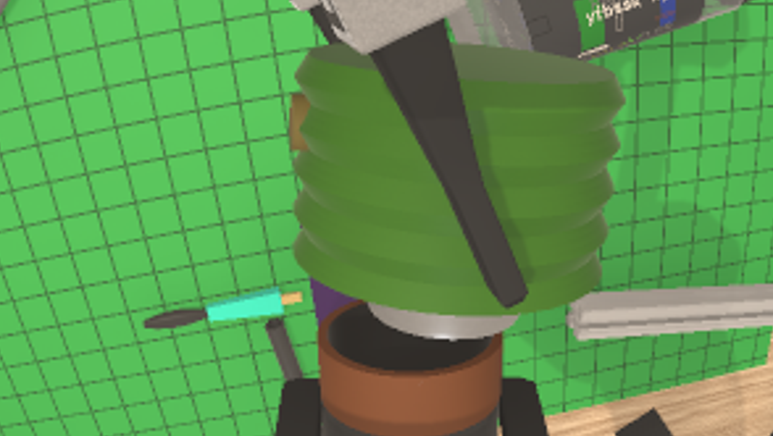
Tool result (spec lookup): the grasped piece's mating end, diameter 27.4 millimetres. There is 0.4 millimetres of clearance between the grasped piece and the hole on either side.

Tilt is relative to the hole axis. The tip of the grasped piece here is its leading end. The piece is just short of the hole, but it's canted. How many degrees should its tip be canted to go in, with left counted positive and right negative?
-4°
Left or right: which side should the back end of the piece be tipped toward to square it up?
Left
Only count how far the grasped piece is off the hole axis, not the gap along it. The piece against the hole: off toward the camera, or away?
away
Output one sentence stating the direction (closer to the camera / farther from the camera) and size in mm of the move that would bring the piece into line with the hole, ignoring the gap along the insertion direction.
Move it 5.1 mm closer to the camera.
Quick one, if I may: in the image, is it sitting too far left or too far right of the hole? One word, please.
right
